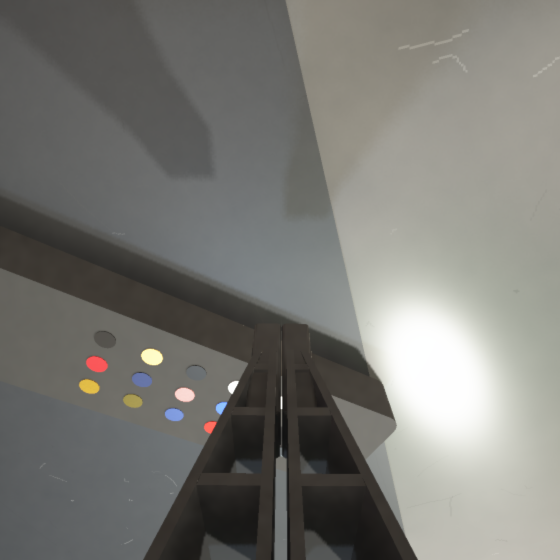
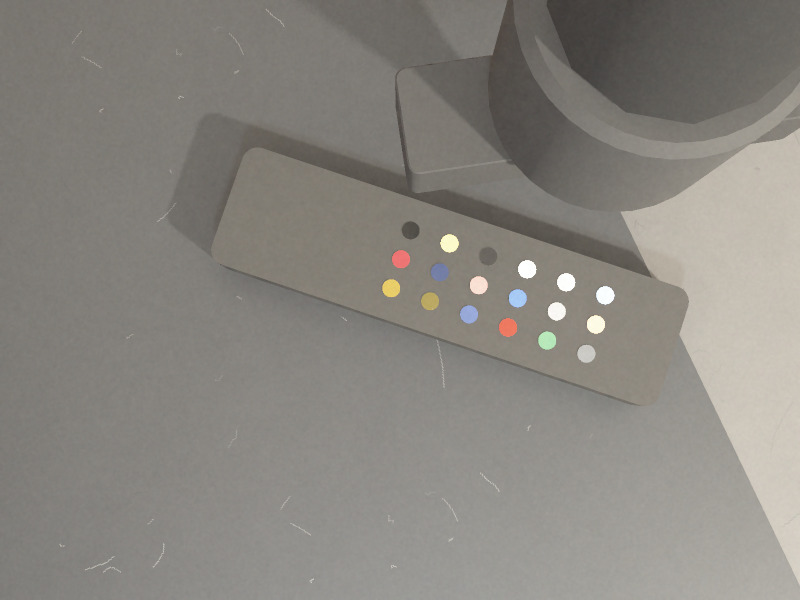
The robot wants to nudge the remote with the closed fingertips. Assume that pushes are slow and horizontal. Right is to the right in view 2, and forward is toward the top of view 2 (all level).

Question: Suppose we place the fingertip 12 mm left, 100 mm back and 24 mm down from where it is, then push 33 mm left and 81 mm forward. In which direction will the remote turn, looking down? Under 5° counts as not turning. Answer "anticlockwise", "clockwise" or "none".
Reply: anticlockwise
